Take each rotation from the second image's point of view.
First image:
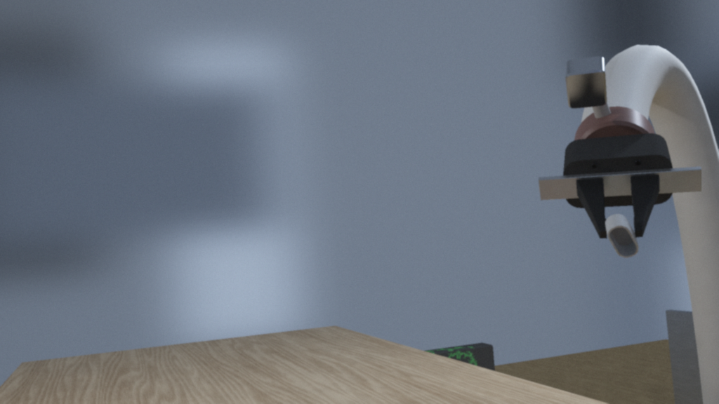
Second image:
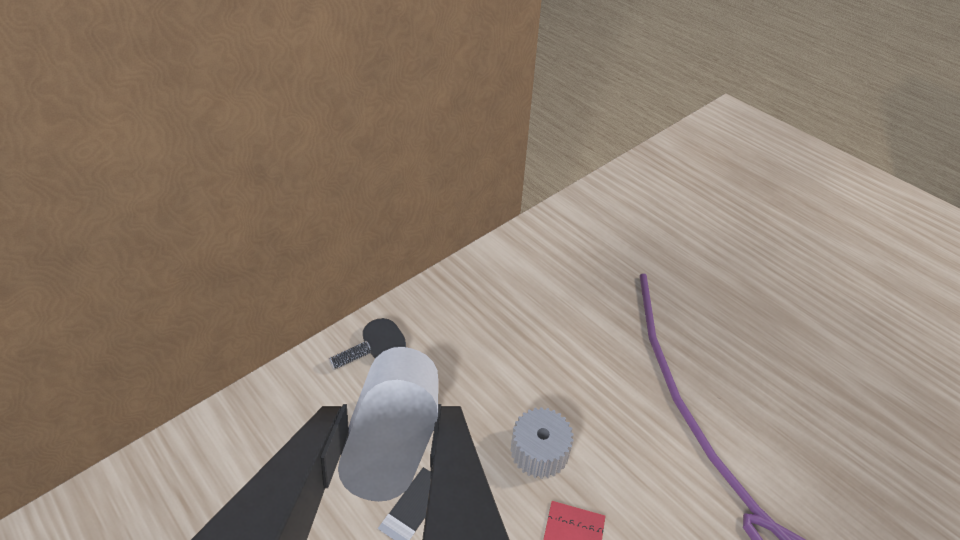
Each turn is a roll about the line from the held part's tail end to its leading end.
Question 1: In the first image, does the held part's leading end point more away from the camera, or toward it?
toward
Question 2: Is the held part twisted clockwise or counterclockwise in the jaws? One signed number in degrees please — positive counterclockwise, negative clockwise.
-22
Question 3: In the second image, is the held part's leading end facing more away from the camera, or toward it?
away
